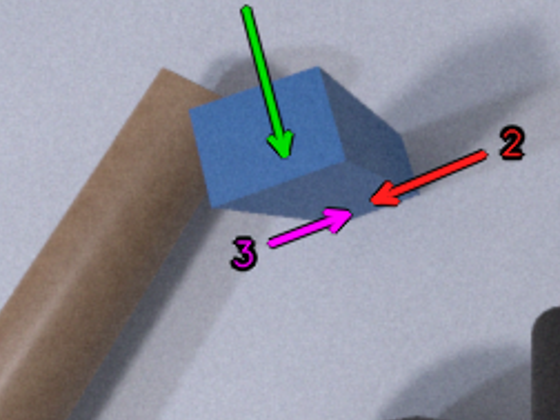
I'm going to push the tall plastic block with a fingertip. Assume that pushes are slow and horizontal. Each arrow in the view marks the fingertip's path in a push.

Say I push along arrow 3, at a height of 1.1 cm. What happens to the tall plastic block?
It slides, and turns counterclockwise by about 35° (seen from above).
